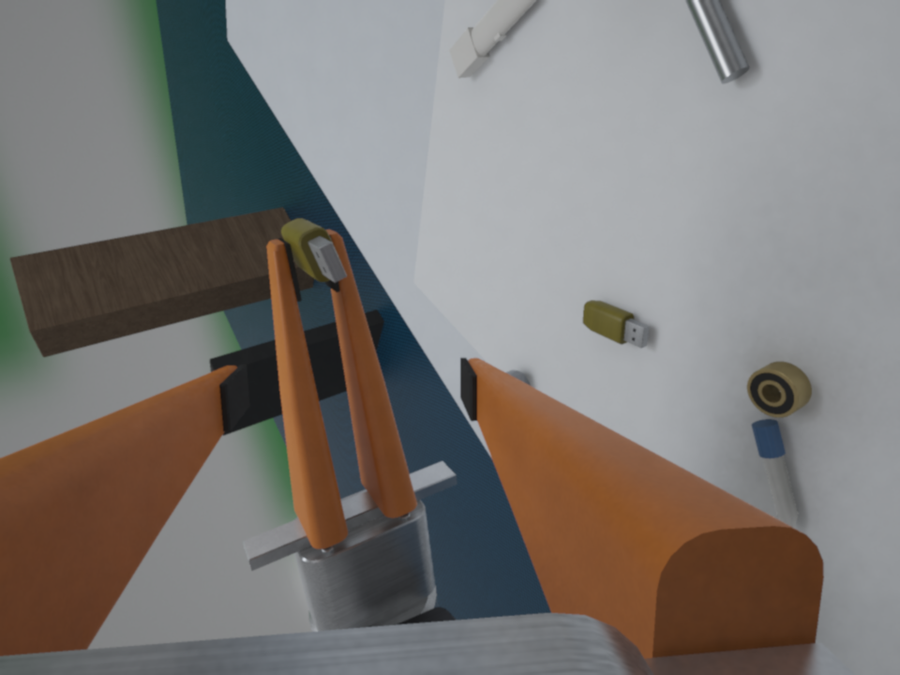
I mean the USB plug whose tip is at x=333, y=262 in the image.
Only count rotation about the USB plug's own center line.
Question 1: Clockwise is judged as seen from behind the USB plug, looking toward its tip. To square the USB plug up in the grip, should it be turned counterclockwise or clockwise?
counterclockwise
